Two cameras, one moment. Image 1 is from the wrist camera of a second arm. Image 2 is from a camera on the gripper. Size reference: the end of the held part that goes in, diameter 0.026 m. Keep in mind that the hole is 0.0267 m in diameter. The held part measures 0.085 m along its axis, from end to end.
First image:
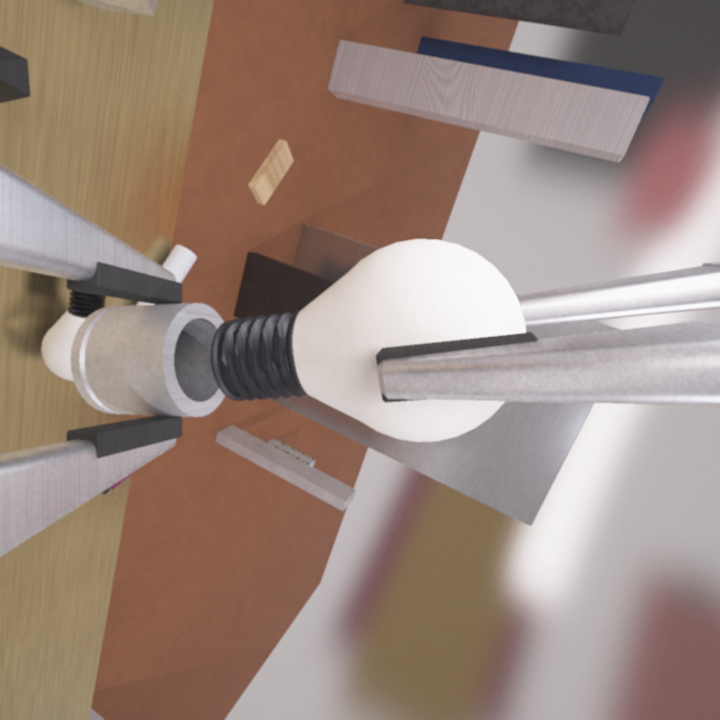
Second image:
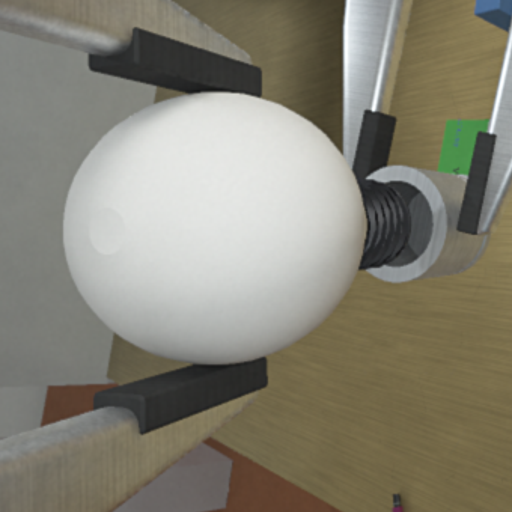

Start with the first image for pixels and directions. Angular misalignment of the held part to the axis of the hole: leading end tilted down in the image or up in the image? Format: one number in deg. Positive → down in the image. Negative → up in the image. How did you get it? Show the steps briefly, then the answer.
Leading end at (233, 360)
50 mm back along its center line: (390, 344)
If it were straight, that would be at (391, 360)
The difference has a component of 16.4 px up in the image
At about 3.55 px/mm, that's 16.4 / 3.55 = 4.6 mm
Its back end leans asin(4.6 / 50) = 5° that way, so its leading end points down in the image
Final answer: 5
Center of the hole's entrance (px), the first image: (202, 360)
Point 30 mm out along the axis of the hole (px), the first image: (289, 360)
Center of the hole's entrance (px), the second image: (395, 223)
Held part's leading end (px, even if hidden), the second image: (373, 223)
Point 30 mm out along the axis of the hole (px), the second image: (331, 222)
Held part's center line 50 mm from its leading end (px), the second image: (255, 226)
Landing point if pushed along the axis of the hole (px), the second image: (394, 223)
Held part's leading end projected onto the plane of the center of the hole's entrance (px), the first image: (202, 360)
